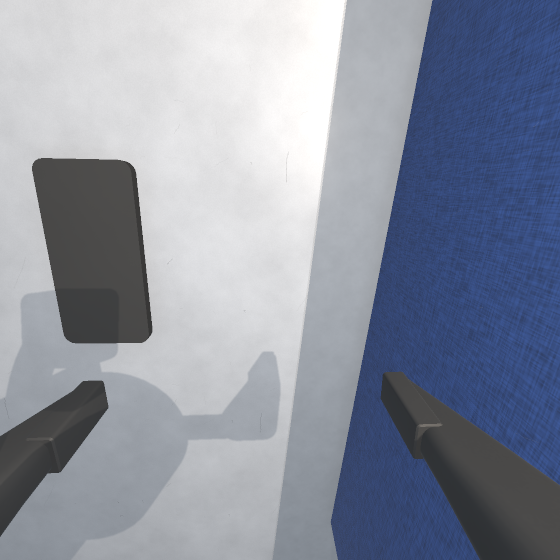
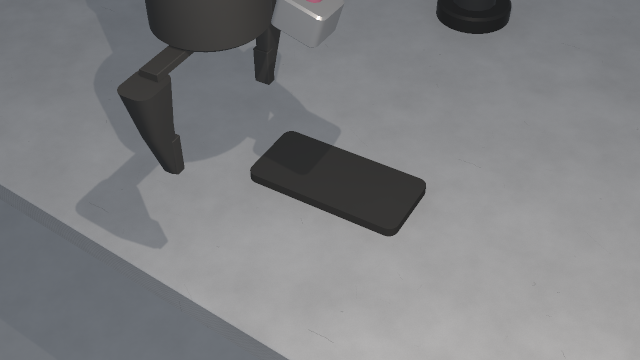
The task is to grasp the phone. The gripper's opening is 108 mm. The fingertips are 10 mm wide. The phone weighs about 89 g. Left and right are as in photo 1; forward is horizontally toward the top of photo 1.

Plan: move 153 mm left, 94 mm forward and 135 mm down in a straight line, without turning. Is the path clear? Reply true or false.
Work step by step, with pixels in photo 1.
Path of the gripper's tip: (246, 390) to (41, 165)
Height above the table: 163 mm to 28 mm
Nothing is in the way.
Answer: true
